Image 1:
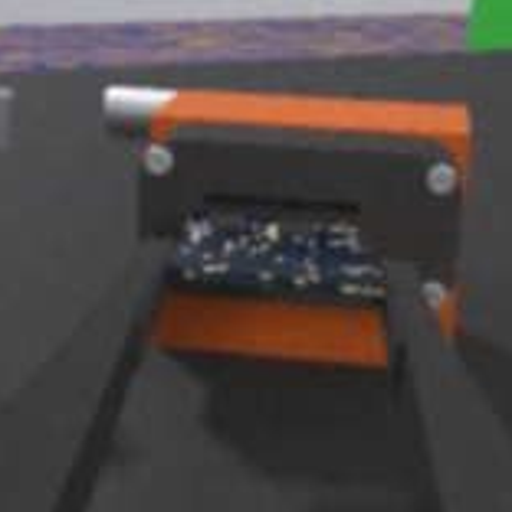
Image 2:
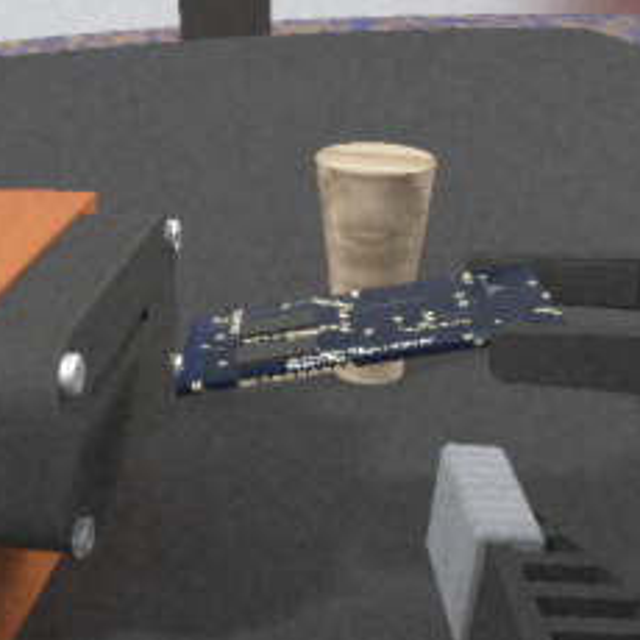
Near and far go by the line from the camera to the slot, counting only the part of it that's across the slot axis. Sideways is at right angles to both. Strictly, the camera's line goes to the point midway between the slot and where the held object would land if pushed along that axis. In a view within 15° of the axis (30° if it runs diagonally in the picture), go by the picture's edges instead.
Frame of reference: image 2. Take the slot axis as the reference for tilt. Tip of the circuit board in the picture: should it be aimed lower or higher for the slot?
higher

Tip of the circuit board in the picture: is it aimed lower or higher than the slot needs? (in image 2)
lower

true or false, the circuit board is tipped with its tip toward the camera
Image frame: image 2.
true

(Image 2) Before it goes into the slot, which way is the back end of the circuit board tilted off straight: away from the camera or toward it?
The back end is tilted 3° away from the camera.

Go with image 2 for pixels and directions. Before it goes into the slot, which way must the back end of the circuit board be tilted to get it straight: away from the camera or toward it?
The back end must be tilted 3° toward the camera.
